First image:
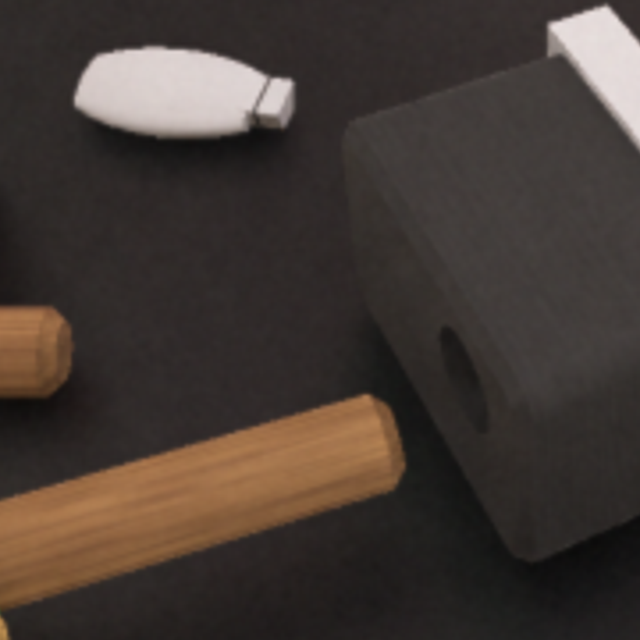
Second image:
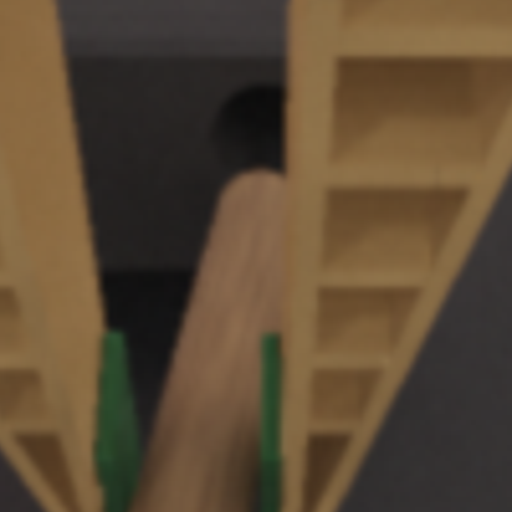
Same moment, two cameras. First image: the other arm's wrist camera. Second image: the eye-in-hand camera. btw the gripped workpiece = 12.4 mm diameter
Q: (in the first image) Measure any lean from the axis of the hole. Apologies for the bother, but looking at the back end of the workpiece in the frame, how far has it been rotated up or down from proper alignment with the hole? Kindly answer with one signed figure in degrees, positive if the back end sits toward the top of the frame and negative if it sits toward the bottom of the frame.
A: +6°
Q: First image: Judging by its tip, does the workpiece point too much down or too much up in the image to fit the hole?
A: down
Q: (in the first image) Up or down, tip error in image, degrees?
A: Down 6°
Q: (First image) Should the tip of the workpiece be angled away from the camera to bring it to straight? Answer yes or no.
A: yes
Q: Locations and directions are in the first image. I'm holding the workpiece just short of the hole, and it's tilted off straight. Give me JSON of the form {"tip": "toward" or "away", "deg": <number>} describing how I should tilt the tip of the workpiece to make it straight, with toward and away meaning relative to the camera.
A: {"tip": "away", "deg": 5}
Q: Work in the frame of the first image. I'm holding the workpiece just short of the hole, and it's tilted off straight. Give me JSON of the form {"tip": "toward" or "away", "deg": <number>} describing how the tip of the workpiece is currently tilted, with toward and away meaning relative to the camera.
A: {"tip": "toward", "deg": 5}
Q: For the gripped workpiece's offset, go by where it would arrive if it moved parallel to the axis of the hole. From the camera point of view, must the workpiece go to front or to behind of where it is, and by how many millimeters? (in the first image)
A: To front, 4 mm
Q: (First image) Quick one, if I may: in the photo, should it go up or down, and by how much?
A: Up, 3 mm
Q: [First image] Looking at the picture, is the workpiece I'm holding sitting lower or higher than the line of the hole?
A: lower
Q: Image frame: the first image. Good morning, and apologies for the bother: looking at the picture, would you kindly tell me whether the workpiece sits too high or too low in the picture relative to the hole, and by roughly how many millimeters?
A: Too low, by 3 mm
